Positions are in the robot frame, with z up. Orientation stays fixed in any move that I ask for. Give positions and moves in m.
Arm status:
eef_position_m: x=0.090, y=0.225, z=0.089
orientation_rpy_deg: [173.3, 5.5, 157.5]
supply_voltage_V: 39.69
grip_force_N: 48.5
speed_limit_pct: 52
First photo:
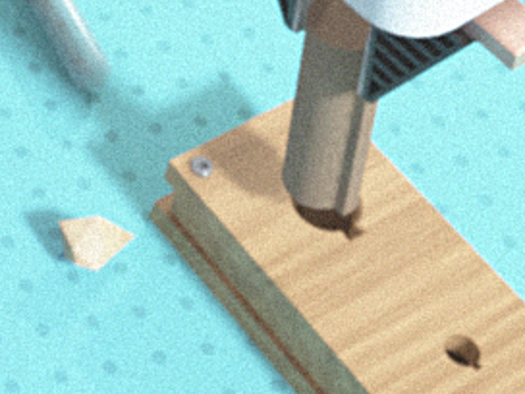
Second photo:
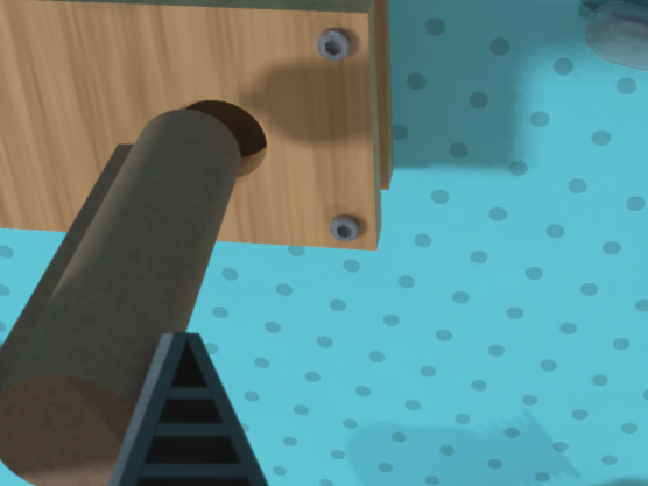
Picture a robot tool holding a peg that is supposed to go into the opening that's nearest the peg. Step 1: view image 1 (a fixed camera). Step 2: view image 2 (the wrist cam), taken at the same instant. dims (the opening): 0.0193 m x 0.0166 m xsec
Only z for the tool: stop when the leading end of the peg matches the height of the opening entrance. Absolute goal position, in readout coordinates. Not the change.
x=0.090, y=0.225, z=0.075
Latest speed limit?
52%
